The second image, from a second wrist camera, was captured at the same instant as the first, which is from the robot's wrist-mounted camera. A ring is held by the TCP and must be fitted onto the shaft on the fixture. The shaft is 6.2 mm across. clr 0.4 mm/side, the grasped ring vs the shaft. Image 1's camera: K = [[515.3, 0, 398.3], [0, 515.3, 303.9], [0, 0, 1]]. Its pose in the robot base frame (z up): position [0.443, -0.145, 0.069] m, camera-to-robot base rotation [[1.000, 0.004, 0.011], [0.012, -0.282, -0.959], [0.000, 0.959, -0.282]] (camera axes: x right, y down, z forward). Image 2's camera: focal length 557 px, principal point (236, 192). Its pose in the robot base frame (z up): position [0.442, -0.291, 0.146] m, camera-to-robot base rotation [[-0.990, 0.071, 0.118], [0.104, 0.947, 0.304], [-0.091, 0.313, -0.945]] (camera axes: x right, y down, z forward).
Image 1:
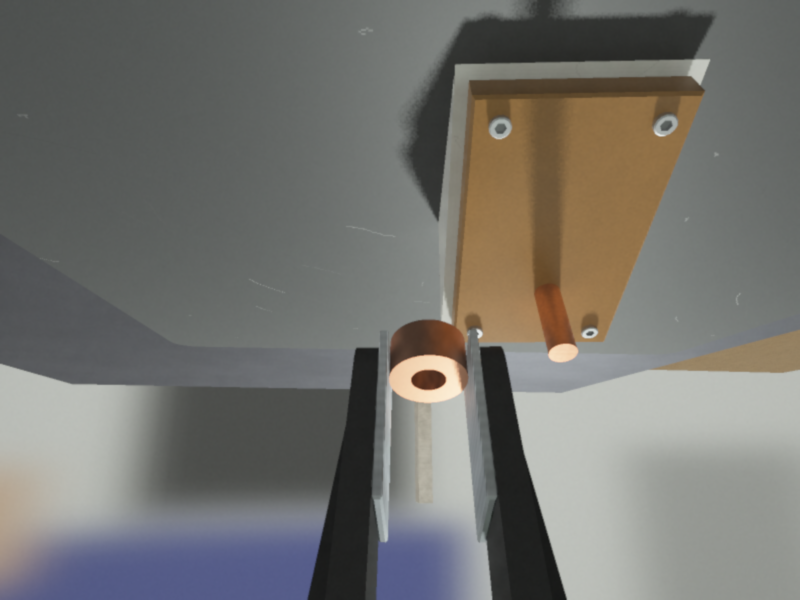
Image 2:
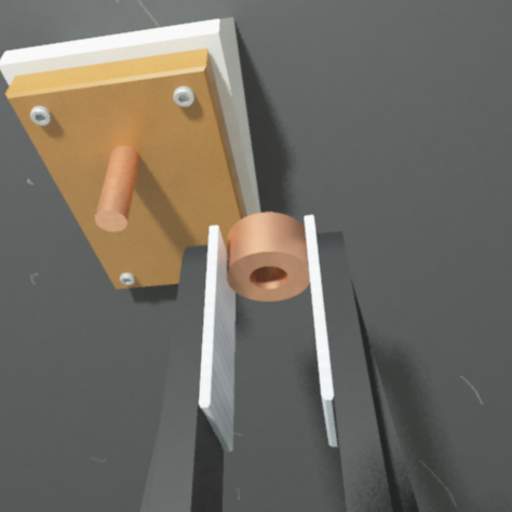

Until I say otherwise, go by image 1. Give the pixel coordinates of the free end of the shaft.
(563, 353)
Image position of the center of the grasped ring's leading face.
(427, 343)
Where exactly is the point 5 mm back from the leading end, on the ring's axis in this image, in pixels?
(428, 362)
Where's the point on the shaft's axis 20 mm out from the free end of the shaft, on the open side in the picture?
(585, 434)
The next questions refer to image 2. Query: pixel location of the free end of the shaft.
(111, 221)
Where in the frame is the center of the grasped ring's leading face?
(267, 238)
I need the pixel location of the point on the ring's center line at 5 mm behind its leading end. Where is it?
(268, 258)
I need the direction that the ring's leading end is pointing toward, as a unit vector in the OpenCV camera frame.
[0.01, -0.72, 0.70]
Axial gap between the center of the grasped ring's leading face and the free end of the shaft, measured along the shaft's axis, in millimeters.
2.6 mm
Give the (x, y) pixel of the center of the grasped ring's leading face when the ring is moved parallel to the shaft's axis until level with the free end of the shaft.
(267, 227)
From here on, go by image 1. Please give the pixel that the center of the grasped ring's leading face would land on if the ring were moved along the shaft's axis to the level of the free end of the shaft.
(427, 334)
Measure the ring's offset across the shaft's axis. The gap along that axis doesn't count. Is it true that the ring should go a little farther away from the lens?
Yes
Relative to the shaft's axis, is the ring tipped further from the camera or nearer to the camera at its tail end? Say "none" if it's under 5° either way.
none
